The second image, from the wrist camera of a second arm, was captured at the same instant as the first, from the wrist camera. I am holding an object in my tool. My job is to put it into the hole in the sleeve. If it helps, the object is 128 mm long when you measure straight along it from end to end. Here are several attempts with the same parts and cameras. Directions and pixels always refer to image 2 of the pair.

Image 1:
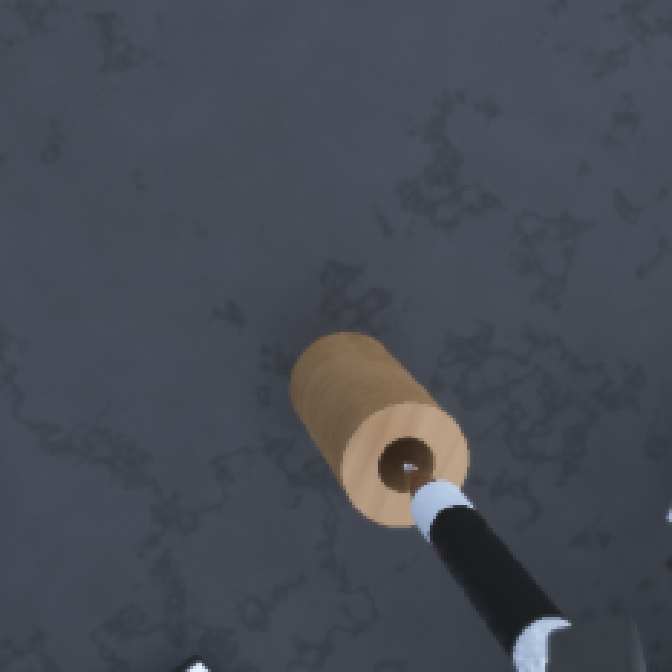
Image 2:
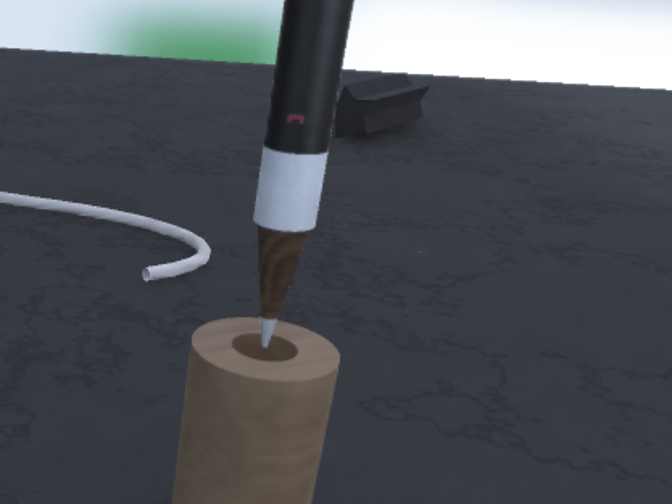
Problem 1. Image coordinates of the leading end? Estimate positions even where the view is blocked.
(264, 345)
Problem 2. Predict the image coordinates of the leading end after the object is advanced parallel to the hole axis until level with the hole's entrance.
(264, 346)
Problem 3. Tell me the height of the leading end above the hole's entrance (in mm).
0.2 mm

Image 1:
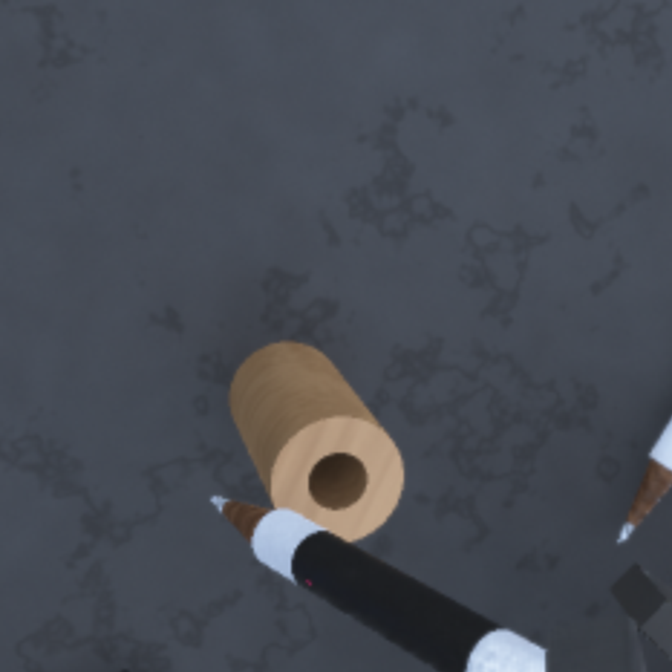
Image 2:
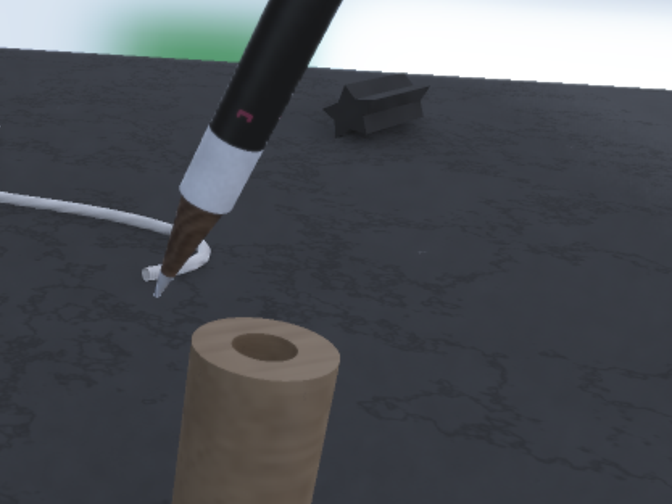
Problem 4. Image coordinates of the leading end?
(156, 295)
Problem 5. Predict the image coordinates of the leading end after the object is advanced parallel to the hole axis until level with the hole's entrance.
(154, 308)
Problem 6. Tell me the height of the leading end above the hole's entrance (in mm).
2.0 mm

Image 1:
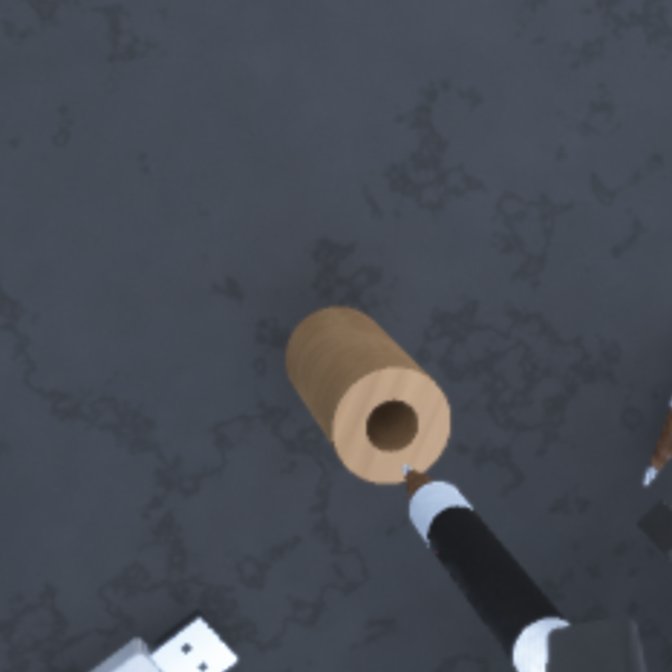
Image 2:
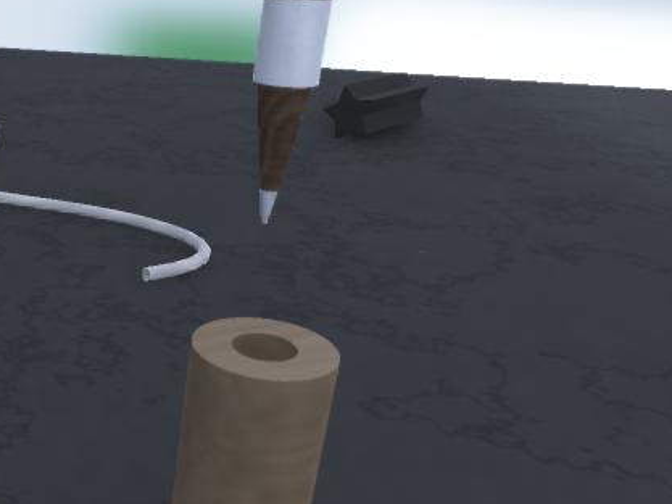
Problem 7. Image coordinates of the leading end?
(263, 222)
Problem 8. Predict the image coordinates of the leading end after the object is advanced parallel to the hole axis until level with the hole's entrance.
(245, 343)
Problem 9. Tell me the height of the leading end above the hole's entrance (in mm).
17.3 mm

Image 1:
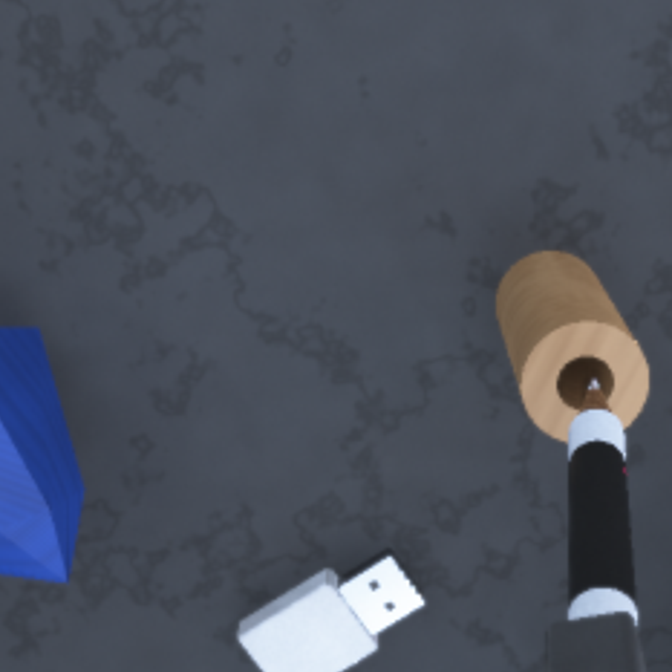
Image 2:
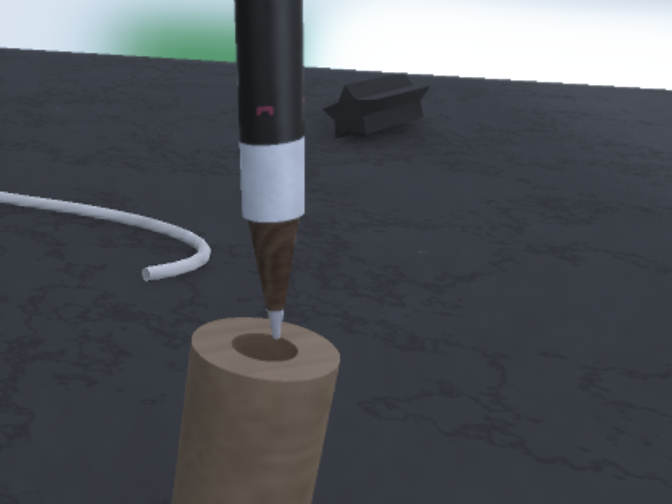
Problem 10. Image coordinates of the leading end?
(276, 338)
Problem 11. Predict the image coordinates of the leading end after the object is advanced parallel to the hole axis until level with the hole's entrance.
(274, 347)
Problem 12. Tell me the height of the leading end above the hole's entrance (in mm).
1.5 mm

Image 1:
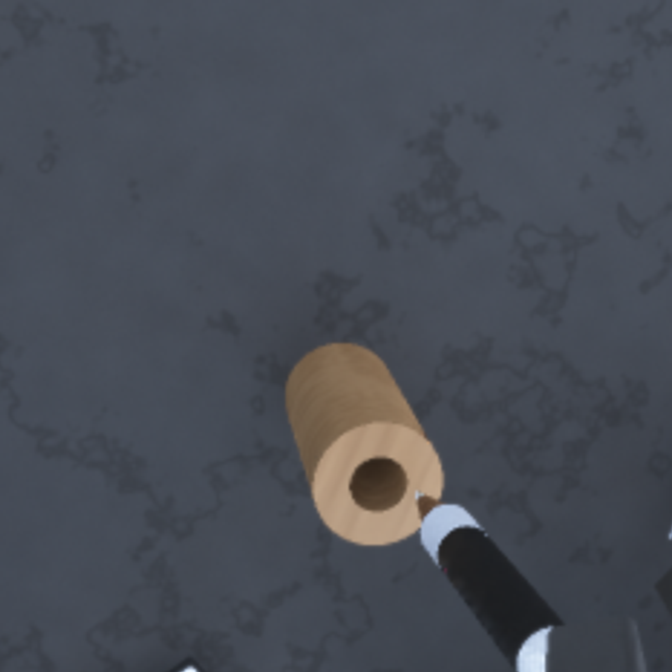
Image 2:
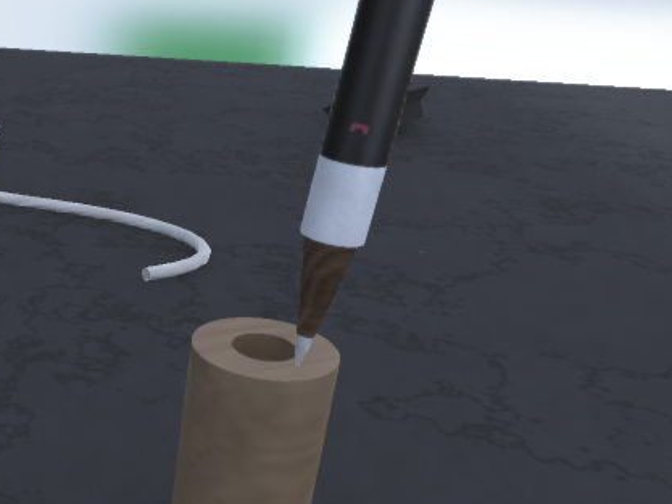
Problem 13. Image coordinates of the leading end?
(297, 364)
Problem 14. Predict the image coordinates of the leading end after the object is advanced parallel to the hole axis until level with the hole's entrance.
(296, 366)
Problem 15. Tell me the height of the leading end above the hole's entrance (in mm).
0.2 mm

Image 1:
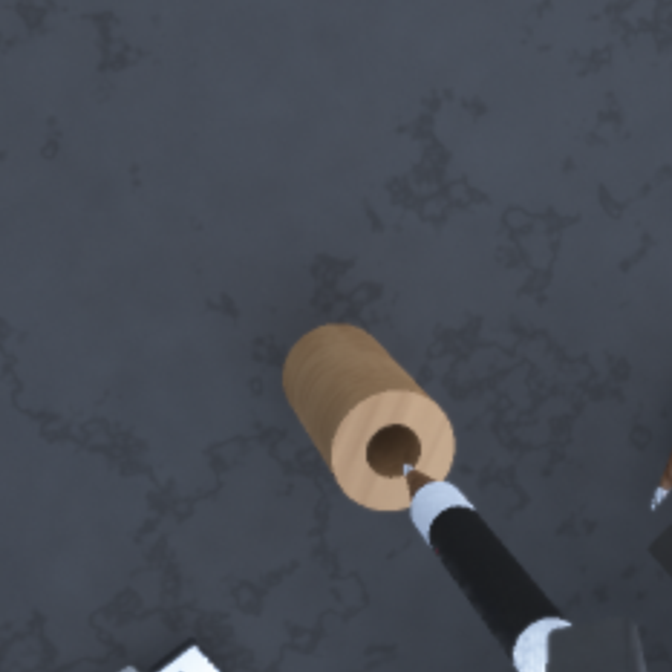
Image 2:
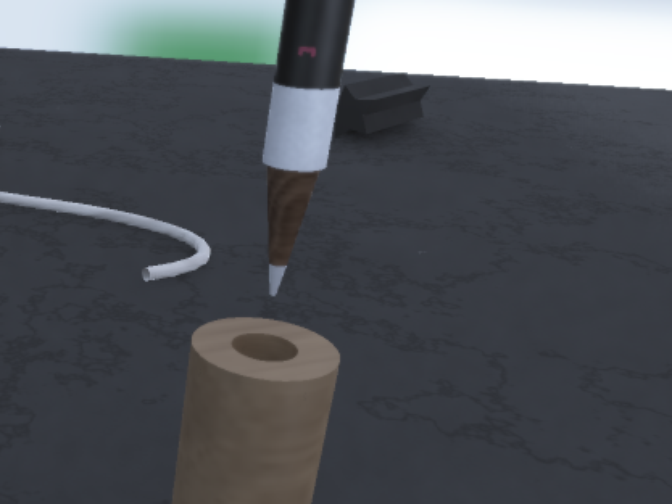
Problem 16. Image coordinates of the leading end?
(272, 294)
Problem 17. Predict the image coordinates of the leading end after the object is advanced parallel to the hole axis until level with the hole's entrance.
(264, 346)
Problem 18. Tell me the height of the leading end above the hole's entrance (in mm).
7.7 mm
